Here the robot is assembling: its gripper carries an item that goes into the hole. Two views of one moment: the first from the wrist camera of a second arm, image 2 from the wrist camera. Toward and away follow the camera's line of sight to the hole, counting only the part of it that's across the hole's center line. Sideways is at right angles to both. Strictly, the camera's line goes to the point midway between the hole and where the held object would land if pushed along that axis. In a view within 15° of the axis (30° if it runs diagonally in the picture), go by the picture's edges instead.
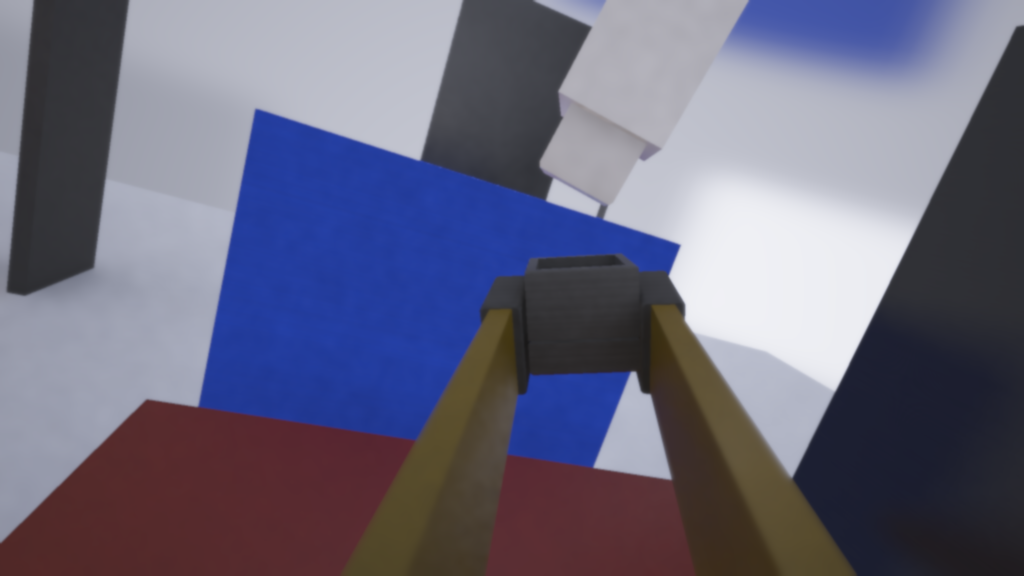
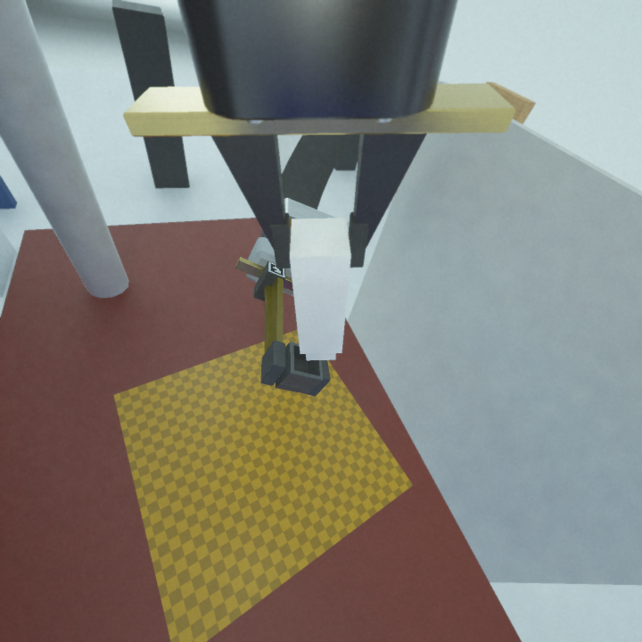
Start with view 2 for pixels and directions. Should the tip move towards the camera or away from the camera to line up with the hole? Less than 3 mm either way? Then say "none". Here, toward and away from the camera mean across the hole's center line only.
none

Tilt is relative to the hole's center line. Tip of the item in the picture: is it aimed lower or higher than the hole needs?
lower

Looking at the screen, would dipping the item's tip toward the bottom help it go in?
No

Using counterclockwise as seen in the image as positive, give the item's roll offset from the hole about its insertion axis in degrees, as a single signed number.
-3

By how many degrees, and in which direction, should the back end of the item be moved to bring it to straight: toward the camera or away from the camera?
22°, away from the camera

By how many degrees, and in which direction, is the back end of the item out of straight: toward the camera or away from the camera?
22°, toward the camera
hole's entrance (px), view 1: [578, 261]
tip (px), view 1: [574, 187]
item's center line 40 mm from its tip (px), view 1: [664, 24]
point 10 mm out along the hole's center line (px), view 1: [576, 219]
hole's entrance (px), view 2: [306, 360]
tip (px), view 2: [320, 348]
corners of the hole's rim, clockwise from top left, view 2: [293, 345], [318, 351], [320, 376], [294, 370]
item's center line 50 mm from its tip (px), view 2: [320, 295]
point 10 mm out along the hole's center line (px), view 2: [314, 353]
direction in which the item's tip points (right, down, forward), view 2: [0.01, 0.61, 0.79]
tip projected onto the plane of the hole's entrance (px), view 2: [307, 361]
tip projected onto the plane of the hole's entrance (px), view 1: [577, 261]

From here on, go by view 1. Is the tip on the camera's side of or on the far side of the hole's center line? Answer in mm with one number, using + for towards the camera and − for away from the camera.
-1

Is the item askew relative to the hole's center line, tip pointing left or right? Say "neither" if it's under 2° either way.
left

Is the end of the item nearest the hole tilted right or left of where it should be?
left
